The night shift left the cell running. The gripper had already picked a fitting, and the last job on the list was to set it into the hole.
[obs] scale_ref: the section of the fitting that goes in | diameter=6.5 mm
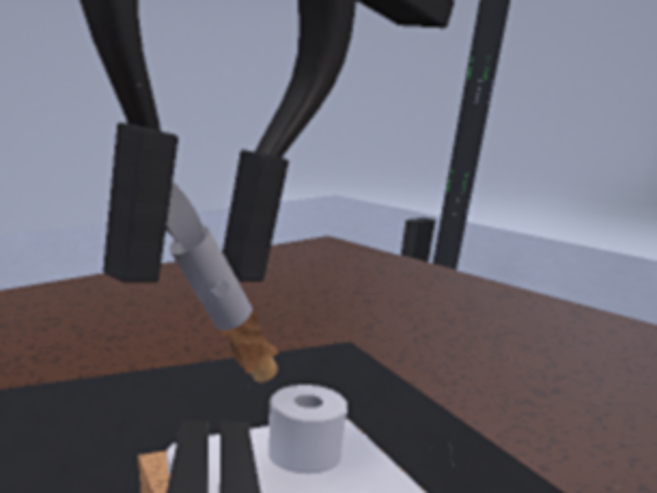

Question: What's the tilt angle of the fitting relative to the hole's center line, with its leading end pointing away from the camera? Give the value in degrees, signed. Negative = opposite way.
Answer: 16

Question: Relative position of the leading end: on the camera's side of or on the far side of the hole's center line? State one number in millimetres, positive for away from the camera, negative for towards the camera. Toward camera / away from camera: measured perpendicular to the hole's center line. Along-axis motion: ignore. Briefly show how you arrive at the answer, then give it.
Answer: Leading end at x=265, y=373, hole at x=308, y=401
Gap along the axis ≈ 4.8 mm
Pushed straight in, it lands at x=265, y=390
Its miss has a component of 8.6 px away from the camera
Scale that way ≈ 1.76 px/mm
Offset = 8.6 / 1.76 = 4.9 mm
=> 4.9

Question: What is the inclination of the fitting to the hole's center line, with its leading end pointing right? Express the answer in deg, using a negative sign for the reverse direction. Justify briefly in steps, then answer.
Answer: Leading end at x=265, y=373
30 mm back along its center line: x=210, y=276
If it were straight, that would be at x=270, y=251
The difference has a component of 57.3 px left
At about 4.46 px/mm, that's 57.3 / 4.46 = 12.8 mm
Its upper end leans asin(12.8 / 30) = 25° that way, so its leading end points right
=> 25

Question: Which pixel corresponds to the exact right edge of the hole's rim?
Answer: x=323, y=402
